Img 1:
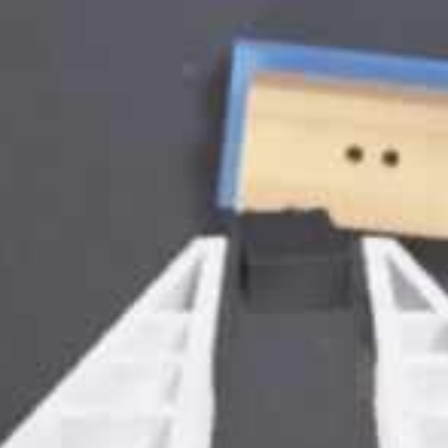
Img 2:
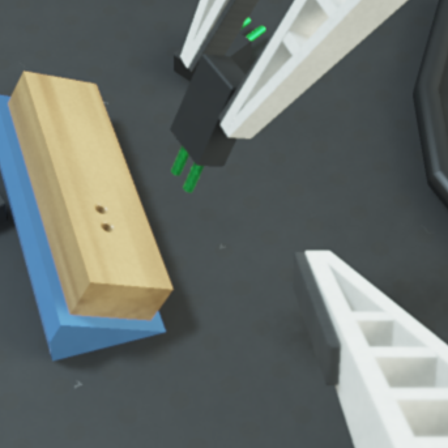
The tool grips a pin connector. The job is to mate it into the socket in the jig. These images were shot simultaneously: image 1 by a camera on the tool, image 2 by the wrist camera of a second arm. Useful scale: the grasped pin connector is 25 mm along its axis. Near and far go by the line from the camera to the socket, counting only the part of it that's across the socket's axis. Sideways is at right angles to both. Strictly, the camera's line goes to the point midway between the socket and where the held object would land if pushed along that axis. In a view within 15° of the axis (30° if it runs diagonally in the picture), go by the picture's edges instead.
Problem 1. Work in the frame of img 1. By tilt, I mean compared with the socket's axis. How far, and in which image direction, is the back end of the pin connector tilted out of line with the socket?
8° to the right

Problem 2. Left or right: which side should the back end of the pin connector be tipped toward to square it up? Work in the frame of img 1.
Left

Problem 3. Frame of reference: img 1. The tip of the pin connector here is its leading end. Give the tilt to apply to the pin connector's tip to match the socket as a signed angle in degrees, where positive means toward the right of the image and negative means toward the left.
+8°

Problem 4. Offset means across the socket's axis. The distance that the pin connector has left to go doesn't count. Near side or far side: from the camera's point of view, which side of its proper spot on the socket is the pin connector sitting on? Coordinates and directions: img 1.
Near side

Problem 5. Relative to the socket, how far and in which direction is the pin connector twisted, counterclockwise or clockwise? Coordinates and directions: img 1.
It's twisted 7° counterclockwise.

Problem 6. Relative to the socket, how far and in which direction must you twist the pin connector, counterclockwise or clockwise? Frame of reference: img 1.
Twist it 7° clockwise.

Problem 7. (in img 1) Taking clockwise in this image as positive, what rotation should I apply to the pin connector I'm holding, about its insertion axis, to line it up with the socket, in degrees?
+7°

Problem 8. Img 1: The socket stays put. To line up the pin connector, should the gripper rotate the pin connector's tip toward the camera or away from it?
Rotate the tip 2° toward the camera.

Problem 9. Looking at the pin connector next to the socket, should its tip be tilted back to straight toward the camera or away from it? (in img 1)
Its tip should be tilted back toward the camera.

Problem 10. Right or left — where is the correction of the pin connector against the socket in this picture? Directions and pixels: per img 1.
Right

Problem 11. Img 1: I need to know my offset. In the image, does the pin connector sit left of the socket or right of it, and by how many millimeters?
Left of it, 14 mm
